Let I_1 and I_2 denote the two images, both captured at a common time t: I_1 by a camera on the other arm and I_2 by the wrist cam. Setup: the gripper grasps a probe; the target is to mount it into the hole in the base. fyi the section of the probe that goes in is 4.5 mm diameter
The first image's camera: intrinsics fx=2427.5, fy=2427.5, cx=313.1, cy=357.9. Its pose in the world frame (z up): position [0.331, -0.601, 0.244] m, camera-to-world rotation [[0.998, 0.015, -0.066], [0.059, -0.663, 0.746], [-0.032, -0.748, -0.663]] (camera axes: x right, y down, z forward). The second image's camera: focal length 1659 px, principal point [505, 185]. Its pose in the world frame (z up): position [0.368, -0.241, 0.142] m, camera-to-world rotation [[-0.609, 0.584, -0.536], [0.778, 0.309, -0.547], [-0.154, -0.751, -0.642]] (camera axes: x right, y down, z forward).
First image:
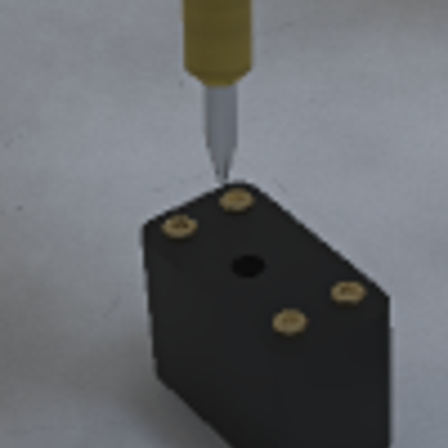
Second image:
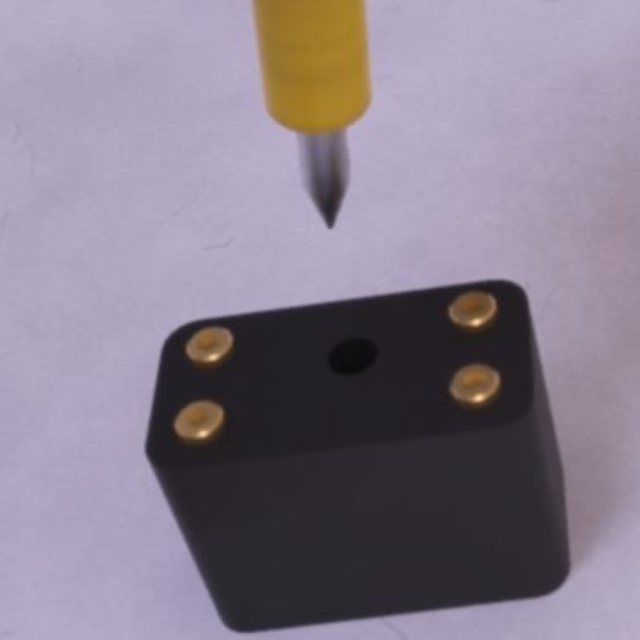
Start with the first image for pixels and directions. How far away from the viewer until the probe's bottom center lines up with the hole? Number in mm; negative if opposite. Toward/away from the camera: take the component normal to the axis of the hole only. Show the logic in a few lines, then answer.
The first image: bottom at [222, 186], hole at [247, 266]
The second image: bottom at [330, 226], hole at [352, 356]
Let g be the gap along the axis, d the offset away from the first image's camera, and s the offset to the right in the first image
s ≈ -2.7 mm
In the first image it looks 11.2 mm out along the axis: 0.77 g + 0.63 d = 11.2
In the second image it looks 12.3 mm out along the axis: 0.72 g - 0.51 d - 0.48 s = 12.3
Solving: g = 14.9 mm, d = -0.5 mm
Answer: 0.5

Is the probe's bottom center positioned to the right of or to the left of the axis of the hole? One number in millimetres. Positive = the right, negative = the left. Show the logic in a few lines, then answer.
Bottom at [222, 186], hole at [247, 266]
Gap along the axis ≈ 14.9 mm
Pushed straight in, it lands at [229, 270]
Its miss has a component of 19.2 px to the left
Scale that way ≈ 7.07 px/mm
Offset = 19.2 / 7.07 = 2.7 mm
Answer: -2.7

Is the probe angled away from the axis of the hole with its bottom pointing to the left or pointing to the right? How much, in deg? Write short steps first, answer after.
Bottom at [222, 186]
20 mm back along its center line: [218, 49]
If it were straight, that would be at [214, 65]
The difference has a component of 5.3 px to the right
At about 7.55 px/mm, that's 5.3 / 7.55 = 0.7 mm
Its tail end leans asin(0.7 / 20) = 2° that way, so its bottom points to the left
Answer: left, 2°

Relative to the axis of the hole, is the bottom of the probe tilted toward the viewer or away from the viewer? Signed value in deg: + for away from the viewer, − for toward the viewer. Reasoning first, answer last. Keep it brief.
If it were straight, the probe would be seen about 53° from end-on
It's seen about 65° from end-on
Its tail end leans 65 - 53 = 12° away from the viewer, so its bottom points toward the viewer
Answer: -12
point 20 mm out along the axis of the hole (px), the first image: [240, 152]
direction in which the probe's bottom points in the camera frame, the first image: [0.01, 0.88, 0.48]
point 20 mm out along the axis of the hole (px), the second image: [306, 205]
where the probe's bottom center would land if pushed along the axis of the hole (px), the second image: [363, 335]

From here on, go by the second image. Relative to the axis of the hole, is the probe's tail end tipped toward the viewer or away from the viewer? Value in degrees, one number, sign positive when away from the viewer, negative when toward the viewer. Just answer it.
-11

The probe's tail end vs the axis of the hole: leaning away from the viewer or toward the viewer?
toward
